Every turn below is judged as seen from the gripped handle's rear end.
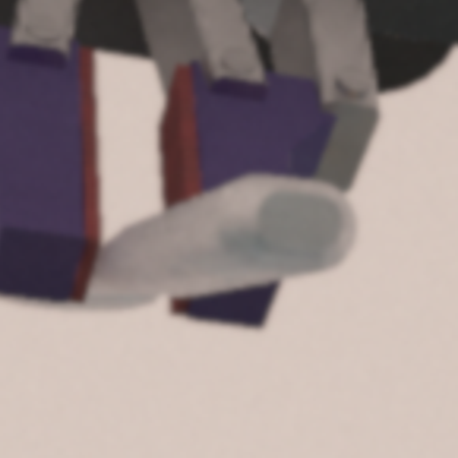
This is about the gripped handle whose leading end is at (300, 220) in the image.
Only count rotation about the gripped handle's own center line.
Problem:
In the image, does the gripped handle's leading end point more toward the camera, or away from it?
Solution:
Toward
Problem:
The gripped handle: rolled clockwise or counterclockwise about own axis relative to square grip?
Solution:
Clockwise
